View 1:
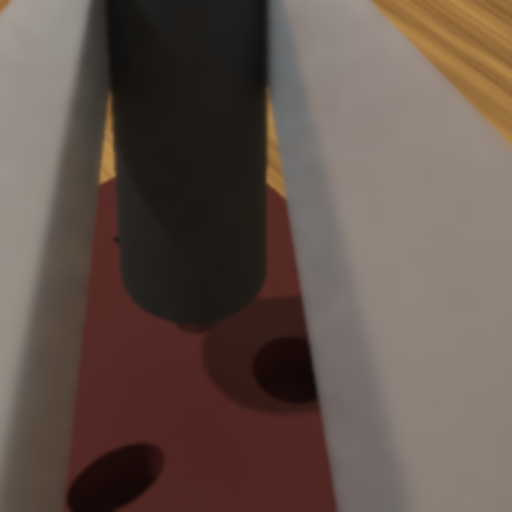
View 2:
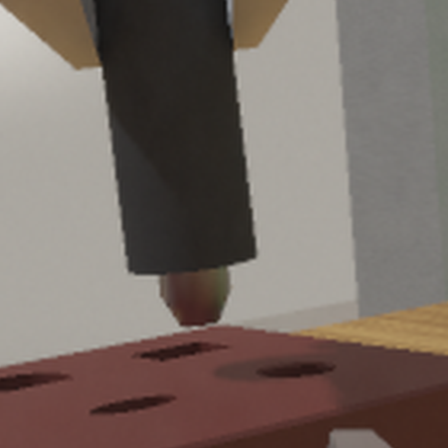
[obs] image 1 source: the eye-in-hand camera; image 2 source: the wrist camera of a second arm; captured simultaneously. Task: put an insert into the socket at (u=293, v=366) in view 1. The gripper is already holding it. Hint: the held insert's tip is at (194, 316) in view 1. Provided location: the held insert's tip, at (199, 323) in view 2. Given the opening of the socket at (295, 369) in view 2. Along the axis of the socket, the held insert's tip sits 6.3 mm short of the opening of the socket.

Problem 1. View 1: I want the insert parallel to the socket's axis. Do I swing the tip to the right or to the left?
Left
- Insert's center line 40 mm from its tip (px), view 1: (186, 8)
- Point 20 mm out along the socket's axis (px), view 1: (303, 226)
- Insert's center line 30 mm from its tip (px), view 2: (169, 73)
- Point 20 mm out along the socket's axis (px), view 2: (283, 202)
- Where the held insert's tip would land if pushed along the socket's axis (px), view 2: (204, 374)
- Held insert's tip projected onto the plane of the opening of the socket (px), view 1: (193, 358)
